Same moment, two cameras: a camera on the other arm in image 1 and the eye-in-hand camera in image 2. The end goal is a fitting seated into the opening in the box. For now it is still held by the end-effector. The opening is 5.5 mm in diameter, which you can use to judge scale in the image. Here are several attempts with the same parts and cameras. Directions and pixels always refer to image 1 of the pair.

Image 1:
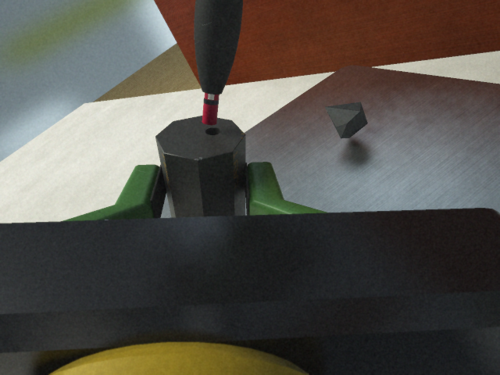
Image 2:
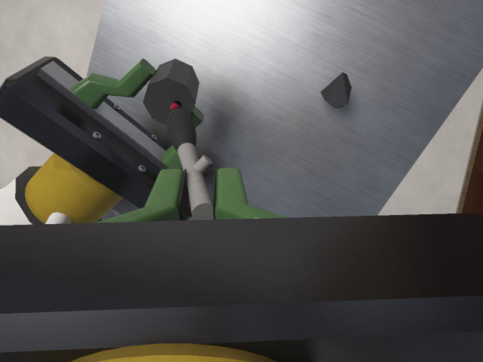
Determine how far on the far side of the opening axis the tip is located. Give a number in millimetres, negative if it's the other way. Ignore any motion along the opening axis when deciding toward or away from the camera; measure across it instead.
-0.3
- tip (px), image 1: (209, 123)
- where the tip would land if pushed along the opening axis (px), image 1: (210, 131)

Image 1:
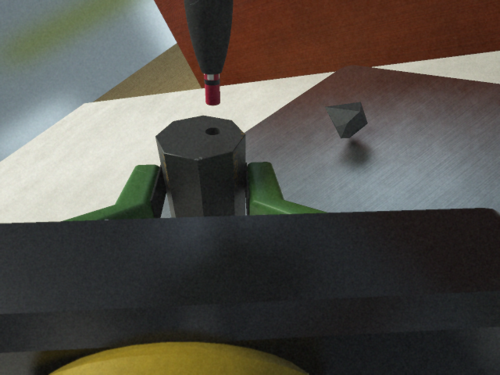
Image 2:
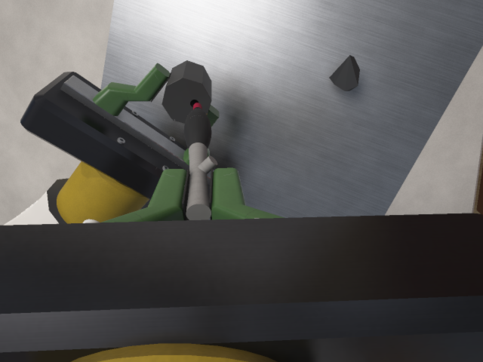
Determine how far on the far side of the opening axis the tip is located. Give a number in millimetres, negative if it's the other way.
2.7
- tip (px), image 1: (213, 103)
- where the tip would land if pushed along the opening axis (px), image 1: (214, 127)

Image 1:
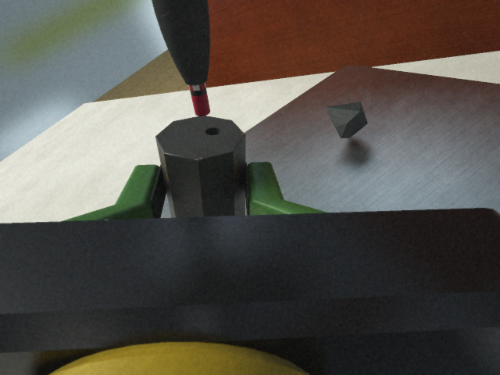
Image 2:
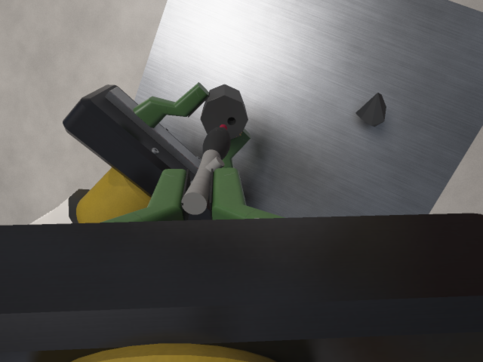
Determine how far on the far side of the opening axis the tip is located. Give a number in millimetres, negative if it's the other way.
-4.7
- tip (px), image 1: (202, 112)
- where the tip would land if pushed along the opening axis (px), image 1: (205, 138)

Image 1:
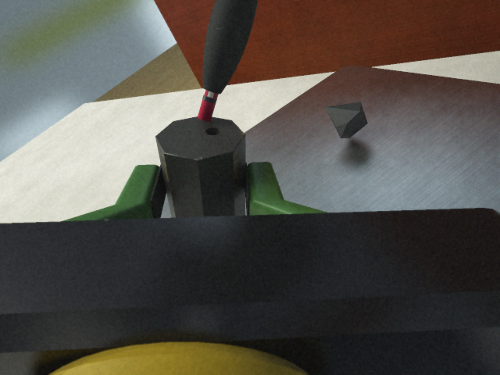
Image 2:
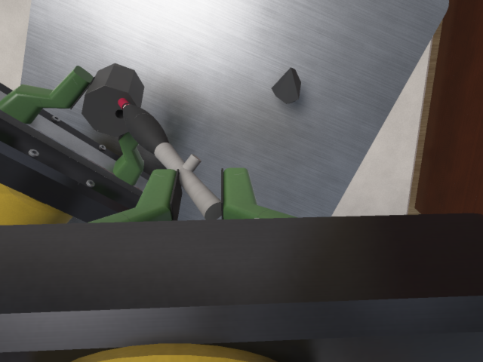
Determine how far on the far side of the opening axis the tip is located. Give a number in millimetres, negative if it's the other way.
7.3
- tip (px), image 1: (204, 119)
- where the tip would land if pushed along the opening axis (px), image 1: (204, 122)

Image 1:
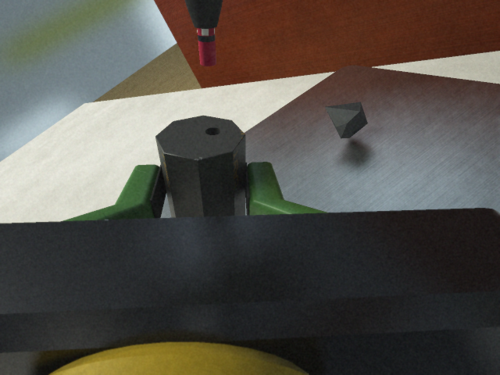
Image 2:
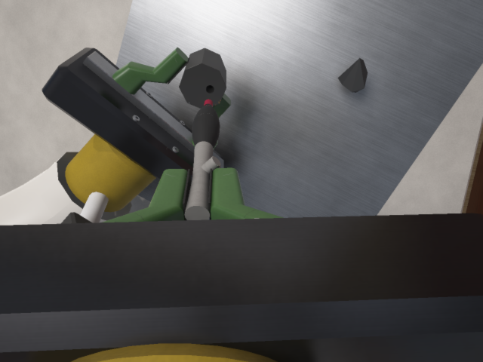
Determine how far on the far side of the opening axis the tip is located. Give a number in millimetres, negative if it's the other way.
0.0
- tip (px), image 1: (208, 63)
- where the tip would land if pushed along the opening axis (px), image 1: (213, 131)
